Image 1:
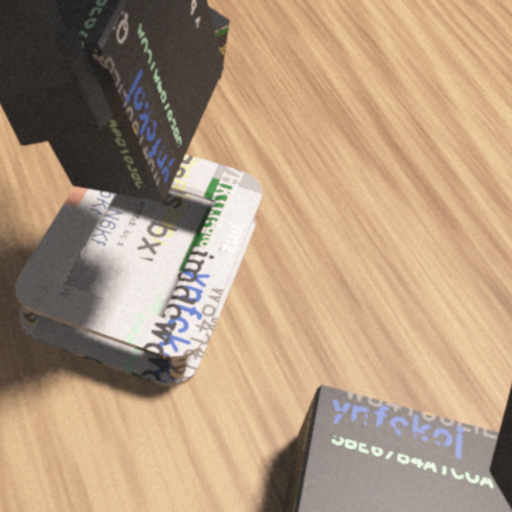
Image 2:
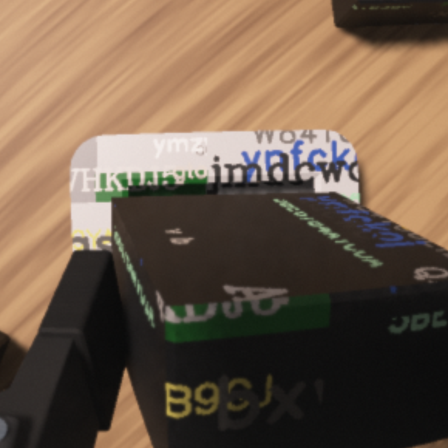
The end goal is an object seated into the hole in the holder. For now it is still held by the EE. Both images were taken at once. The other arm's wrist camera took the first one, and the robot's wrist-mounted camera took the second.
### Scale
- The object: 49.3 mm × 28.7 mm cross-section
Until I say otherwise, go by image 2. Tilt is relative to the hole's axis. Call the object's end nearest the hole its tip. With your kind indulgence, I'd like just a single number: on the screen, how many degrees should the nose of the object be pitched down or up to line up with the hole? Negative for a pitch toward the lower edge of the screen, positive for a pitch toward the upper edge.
-14.0°

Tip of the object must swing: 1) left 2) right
2

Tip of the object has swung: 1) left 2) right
1

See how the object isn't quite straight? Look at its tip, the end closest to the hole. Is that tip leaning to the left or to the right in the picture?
Left

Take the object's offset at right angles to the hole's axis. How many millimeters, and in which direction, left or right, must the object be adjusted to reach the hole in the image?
3 mm, right

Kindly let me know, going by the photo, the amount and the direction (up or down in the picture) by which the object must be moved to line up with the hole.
Up, 1 mm

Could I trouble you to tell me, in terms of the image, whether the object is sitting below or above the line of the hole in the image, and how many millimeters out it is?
Below, 1 mm

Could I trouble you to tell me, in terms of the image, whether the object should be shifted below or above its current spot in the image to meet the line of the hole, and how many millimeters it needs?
Above, 1 mm

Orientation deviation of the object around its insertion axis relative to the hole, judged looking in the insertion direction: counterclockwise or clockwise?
clockwise

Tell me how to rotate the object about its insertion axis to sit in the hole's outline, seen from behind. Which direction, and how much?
Counterclockwise, 2.0 degrees

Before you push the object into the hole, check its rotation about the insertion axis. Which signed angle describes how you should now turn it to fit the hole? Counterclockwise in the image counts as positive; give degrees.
+2.0°
